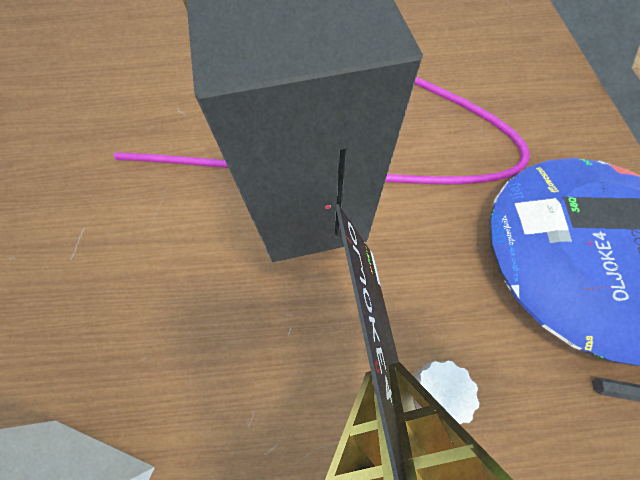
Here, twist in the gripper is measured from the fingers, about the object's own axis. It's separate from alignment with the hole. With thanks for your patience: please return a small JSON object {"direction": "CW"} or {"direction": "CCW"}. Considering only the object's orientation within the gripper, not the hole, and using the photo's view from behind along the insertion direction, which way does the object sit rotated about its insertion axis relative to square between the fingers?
{"direction": "CW"}

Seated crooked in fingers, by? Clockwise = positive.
+2°

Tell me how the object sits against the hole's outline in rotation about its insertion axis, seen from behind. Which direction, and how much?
Counterclockwise, 18 degrees

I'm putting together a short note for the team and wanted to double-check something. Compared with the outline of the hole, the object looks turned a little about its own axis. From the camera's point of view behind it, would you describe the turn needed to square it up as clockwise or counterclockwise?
Clockwise

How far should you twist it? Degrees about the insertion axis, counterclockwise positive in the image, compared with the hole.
-18

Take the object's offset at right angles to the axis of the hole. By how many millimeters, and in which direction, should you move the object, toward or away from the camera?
6.5 mm toward the camera

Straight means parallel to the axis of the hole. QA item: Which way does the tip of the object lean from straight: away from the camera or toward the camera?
The tip leans 3° toward the camera.

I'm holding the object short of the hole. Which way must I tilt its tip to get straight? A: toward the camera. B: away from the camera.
B

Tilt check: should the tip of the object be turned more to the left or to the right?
left

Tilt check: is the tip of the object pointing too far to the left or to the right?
right

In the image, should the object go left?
Yes

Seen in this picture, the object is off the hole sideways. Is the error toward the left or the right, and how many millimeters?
Toward the right, 3.2 mm
